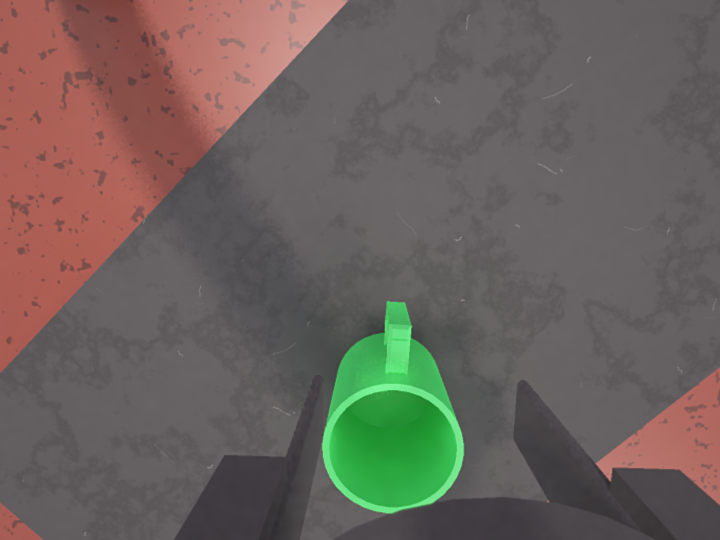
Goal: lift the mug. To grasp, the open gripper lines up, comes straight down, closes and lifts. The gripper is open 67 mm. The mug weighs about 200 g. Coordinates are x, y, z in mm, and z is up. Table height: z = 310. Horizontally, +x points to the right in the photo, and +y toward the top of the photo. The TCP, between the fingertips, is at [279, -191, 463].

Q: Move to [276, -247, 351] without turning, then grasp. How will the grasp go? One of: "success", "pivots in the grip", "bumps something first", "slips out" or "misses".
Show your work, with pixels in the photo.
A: Open fingertips: [341, 404] and [446, 407]
Their height above the table: 41 mm
Way in: a finger hits the mug at [327, 455].
Answer: bumps something first

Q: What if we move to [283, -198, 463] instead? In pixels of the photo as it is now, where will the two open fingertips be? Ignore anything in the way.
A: [334, 426] and [524, 432]

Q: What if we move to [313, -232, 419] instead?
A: [407, 445] and [552, 450]

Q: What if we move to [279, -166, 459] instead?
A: [324, 336] and [515, 340]

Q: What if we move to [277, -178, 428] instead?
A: [328, 340] and [484, 343]

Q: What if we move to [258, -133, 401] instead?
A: [295, 230] and [435, 232]

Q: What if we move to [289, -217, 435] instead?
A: [355, 433] and [513, 438]

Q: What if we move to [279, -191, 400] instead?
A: [339, 345] and [473, 348]

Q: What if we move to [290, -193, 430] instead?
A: [357, 374] and [514, 378]
